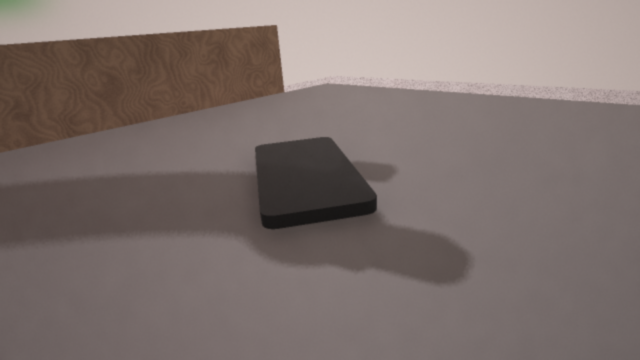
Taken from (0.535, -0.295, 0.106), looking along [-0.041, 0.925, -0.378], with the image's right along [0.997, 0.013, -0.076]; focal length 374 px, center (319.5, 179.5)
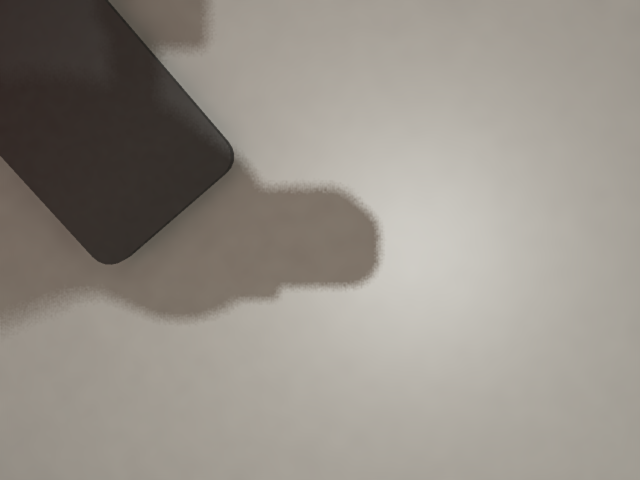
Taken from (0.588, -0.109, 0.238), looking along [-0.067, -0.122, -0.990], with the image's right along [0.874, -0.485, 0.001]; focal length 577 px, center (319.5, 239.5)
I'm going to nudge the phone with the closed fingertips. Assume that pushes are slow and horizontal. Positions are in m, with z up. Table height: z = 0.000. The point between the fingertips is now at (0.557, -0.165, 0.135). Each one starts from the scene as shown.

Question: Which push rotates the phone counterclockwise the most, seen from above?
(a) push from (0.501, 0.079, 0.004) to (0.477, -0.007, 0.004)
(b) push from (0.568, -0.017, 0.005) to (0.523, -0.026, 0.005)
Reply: (a)

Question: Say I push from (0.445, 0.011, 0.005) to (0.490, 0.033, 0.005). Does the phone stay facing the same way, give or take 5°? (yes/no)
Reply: no

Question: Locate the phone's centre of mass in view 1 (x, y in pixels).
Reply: (304, 171)
